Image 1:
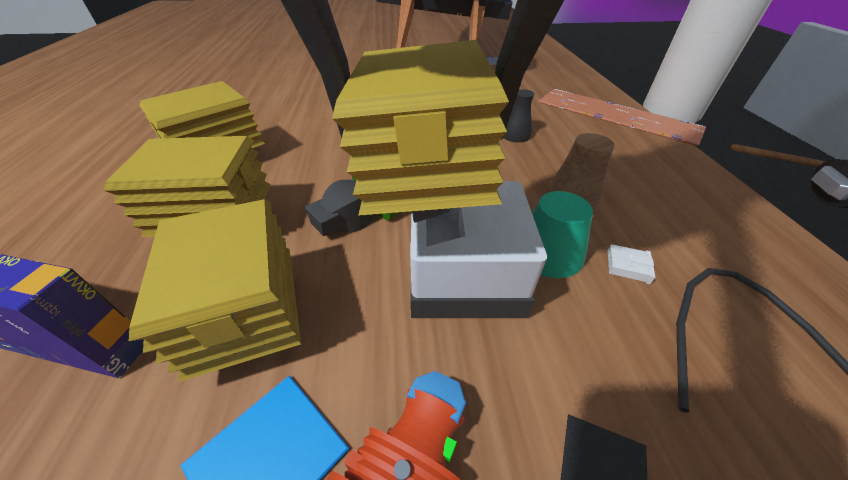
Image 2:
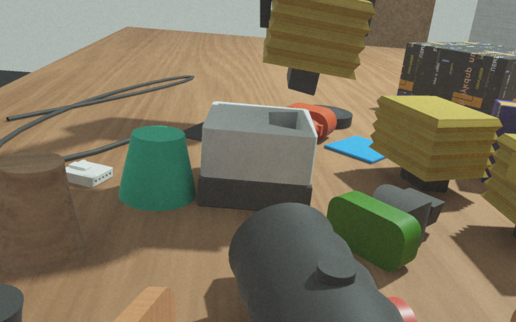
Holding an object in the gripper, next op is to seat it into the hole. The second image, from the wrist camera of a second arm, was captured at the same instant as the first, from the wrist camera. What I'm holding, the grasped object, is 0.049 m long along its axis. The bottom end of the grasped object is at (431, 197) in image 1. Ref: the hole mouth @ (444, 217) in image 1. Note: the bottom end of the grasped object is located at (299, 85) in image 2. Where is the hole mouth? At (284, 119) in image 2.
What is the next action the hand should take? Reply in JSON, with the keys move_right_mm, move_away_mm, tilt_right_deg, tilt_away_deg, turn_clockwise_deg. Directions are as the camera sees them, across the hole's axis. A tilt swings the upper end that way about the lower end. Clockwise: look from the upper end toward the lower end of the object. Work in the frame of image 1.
{"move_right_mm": 5.9, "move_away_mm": 8.4, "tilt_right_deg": 6, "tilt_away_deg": -4, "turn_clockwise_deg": 0}
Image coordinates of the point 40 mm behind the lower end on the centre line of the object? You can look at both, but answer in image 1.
(421, 95)
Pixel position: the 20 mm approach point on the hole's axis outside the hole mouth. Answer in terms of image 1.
(446, 180)
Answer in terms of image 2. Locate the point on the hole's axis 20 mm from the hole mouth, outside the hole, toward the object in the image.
(288, 82)
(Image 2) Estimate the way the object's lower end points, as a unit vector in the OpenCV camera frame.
[-0.18, 0.89, 0.41]
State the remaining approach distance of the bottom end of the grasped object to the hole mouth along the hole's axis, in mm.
17.3 mm
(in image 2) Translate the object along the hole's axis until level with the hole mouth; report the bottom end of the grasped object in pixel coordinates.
(295, 116)
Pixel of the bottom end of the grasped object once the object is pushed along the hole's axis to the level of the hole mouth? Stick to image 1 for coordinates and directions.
(430, 229)
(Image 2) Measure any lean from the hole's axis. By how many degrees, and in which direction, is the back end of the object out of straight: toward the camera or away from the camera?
4°, toward the camera
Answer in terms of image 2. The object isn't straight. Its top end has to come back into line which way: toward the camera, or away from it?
away
